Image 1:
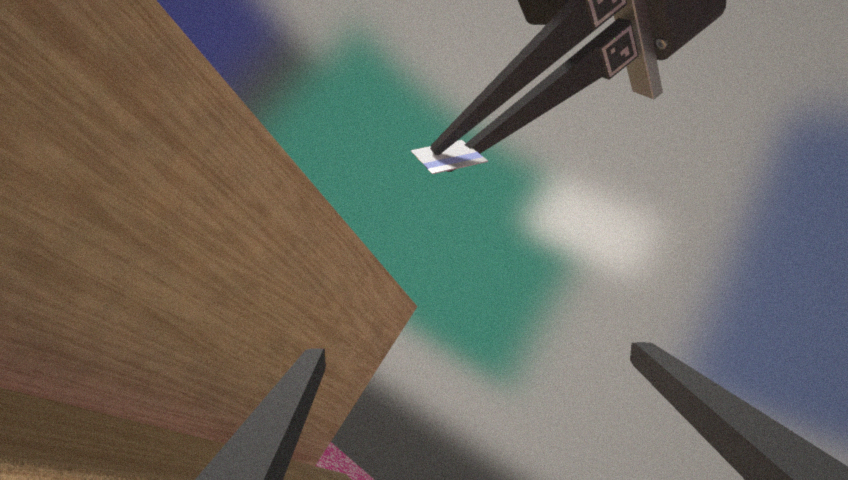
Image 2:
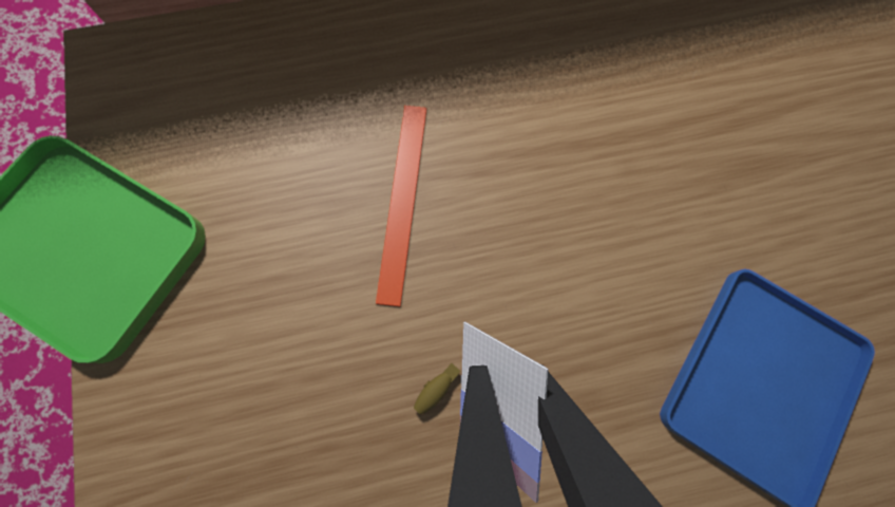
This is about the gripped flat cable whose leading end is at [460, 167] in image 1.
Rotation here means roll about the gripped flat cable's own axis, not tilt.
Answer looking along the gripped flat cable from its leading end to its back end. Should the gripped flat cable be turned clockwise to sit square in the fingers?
no
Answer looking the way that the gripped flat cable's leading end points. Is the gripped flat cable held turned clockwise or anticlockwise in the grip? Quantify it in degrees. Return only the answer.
30° anticlockwise
